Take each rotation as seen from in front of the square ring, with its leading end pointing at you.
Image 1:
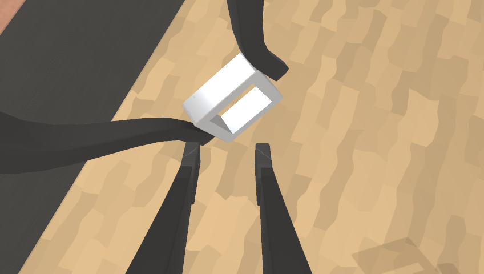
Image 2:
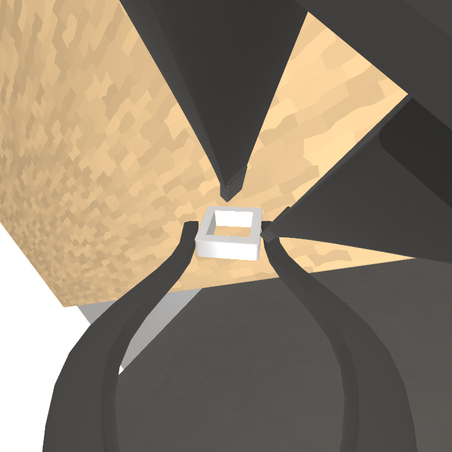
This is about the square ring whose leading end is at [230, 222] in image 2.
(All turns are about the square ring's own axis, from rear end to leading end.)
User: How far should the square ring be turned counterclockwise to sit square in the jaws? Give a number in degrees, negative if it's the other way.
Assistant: 9

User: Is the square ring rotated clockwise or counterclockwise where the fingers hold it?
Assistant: clockwise

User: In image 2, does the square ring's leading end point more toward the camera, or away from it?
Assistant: toward

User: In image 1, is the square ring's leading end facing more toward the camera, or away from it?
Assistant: toward
